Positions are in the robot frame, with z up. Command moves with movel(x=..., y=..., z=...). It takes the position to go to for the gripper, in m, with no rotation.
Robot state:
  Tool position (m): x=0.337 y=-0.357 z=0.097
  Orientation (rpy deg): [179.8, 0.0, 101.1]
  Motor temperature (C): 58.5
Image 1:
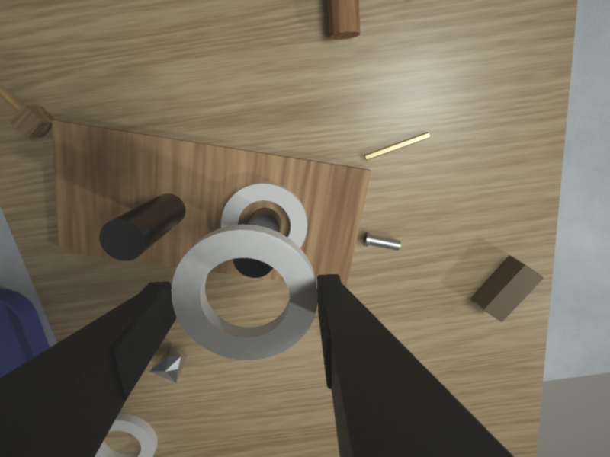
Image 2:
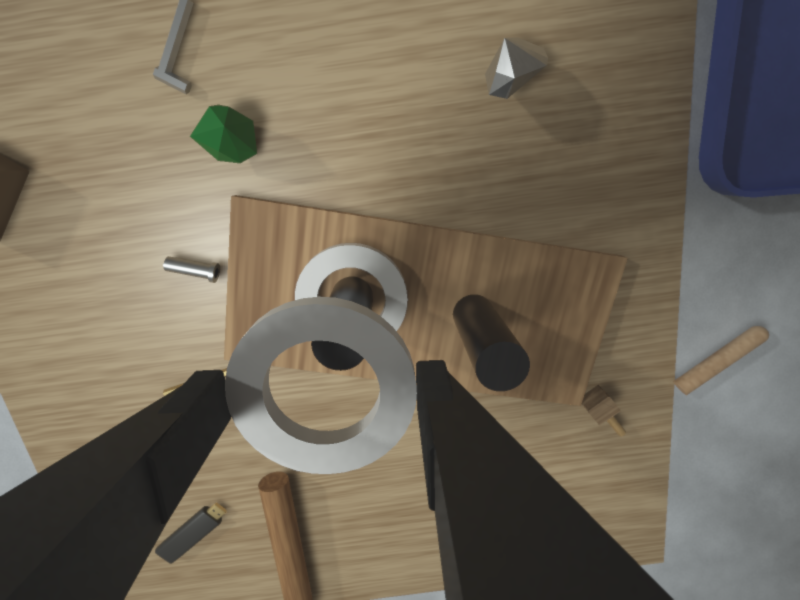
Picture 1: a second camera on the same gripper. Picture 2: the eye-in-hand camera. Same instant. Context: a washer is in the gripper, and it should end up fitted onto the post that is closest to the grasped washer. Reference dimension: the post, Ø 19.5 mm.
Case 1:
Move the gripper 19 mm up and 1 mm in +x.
movel(x=0.338, y=-0.357, z=0.116)

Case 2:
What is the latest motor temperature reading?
58.5 C
